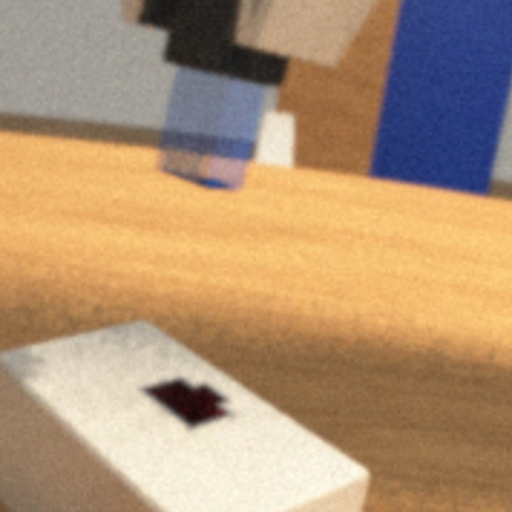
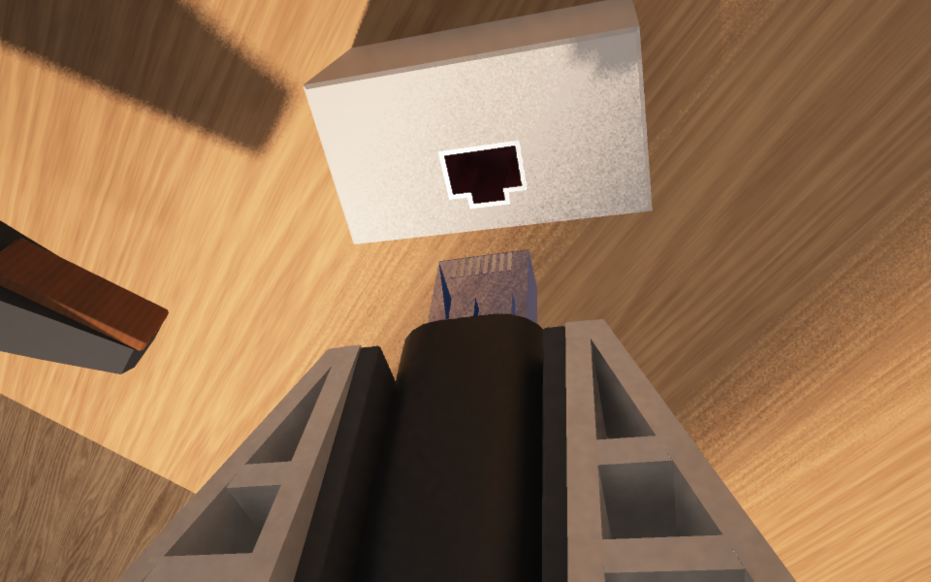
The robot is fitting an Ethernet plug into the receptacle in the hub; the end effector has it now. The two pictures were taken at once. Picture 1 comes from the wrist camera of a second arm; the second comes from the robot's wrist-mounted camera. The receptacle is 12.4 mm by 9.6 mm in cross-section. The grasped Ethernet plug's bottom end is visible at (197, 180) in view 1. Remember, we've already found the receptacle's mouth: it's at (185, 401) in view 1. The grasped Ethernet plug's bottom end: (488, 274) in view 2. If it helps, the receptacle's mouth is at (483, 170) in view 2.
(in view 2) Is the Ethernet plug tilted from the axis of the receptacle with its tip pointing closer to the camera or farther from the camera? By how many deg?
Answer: closer, 7°
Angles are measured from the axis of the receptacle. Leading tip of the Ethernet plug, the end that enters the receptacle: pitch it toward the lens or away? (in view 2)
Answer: Away
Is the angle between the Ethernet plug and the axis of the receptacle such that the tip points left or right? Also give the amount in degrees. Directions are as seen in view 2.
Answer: left, 6°
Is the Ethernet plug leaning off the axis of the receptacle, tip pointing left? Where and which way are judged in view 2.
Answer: yes
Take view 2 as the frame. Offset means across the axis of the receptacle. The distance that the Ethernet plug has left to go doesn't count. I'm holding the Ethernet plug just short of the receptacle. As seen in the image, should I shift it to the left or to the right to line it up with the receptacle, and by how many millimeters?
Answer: To the left, 5 mm
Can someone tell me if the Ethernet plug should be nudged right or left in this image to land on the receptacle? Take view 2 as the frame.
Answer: It should be nudged left.
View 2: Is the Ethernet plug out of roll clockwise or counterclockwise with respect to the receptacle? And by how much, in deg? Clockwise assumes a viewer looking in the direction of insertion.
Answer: counterclockwise, 1°
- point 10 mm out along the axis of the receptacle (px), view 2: (474, 194)
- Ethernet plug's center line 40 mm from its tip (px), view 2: (459, 572)
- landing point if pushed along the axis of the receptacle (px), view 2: (513, 177)
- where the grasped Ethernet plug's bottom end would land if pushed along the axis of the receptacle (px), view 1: (176, 384)
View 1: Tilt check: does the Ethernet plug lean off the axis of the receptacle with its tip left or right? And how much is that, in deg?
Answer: left, 6°
